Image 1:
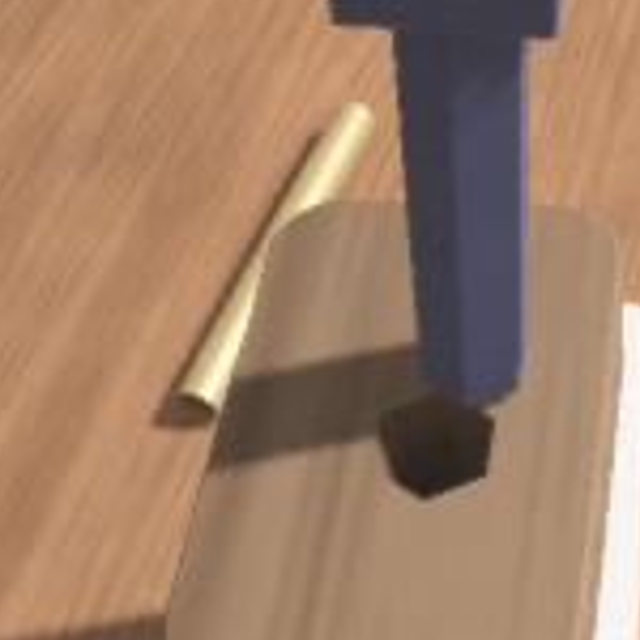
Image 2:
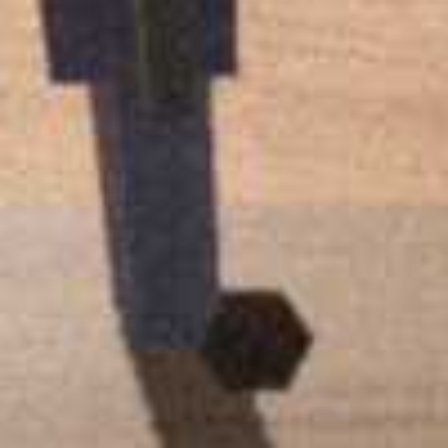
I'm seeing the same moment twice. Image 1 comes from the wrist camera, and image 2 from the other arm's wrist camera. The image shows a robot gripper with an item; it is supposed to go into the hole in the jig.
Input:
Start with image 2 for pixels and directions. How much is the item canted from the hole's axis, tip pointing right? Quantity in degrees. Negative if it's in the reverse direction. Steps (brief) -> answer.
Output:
Tip at (167, 309)
30 mm back along its center line: (155, 159)
If it were straight, that would be at (169, 176)
The difference has a component of 15.1 px left
At about 9.27 px/mm, that's 15.1 / 9.27 = 1.6 mm
Its tail end leans asin(1.6 / 30) = 3° that way, so its tip points right
Final answer: 3
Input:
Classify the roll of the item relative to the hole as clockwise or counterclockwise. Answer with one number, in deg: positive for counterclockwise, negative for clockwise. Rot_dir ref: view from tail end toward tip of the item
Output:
0
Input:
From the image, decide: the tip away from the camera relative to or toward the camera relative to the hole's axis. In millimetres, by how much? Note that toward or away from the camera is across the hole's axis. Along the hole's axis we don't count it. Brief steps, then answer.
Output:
Image 2: tip at (167, 309), hole at (252, 338)
Image 1: tip at (474, 366), hole at (433, 443)
Let g be the gap along the axis, d the offset away from image 2's camera, and s the offset to the right in image 2
s ≈ -10.3 mm
In image 2 it looks 2.2 mm out along the axis: 0.45 g + 0.89 d + 0.05 s = 2.2
In image 1 it looks 7.5 mm out along the axis: 0.56 g - 0.35 d - 0.75 s = 7.5
Solving: g = 1.1 mm, d = 2.5 mm
Final answer: 2.5 mm away
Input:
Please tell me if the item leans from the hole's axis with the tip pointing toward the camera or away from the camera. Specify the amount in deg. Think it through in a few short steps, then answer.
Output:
If it were straight, the item would be seen about 27° from end-on
It's seen about 32° from end-on
Its tail end leans 32 - 27 = 5° away from the camera, so its tip points toward the camera
Final answer: 5° toward
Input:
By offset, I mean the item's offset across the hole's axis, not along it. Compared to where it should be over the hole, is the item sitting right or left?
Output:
left
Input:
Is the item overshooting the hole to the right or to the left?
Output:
left
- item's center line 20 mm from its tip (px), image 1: (469, 246)
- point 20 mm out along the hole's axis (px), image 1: (407, 334)
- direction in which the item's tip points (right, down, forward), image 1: [0.00, 0.53, 0.85]
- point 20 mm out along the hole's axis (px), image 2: (260, 254)
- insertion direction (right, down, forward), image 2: [0.01, 0.69, 0.72]
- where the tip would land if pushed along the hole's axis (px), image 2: (167, 314)
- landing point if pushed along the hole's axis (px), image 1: (475, 372)
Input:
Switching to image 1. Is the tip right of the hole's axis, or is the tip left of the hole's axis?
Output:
right
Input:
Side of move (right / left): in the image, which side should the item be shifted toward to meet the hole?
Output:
Left
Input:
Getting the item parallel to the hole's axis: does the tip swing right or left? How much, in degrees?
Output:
5° right
